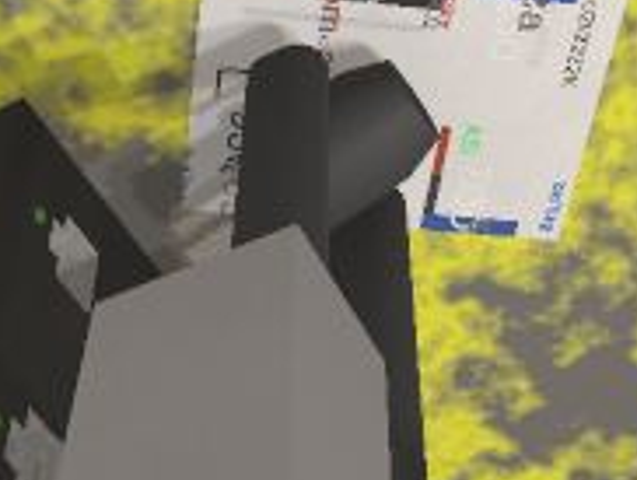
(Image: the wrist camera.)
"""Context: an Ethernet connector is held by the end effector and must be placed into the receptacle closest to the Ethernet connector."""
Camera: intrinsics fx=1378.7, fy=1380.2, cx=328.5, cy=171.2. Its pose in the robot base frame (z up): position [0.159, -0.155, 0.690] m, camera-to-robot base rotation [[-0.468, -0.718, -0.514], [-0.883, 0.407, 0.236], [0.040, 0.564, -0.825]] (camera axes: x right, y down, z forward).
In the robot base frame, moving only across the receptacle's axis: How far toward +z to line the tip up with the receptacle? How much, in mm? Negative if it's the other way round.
3
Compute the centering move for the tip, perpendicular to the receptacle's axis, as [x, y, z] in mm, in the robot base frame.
[7.0, 0.0, 3.3]
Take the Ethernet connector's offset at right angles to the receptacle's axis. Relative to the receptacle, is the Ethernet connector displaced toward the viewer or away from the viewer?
Away from the viewer
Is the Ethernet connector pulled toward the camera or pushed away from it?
pushed
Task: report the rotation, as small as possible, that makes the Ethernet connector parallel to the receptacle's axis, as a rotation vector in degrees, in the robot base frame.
[-8, 0, -6]
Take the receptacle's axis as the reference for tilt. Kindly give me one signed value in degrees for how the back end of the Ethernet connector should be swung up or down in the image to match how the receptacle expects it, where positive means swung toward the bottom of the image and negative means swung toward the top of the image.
+9°
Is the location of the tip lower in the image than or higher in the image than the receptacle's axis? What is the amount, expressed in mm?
4 mm lower
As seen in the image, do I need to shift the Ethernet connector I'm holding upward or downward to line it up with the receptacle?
upward
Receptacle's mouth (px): [78, 264]
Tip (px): [195, 246]
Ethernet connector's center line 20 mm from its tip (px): [321, 160]
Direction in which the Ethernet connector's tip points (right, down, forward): [-0.82, 0.55, 0.17]
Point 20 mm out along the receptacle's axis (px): [214, 200]
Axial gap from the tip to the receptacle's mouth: 13 mm
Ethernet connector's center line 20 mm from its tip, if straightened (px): [332, 183]
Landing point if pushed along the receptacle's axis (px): [110, 285]
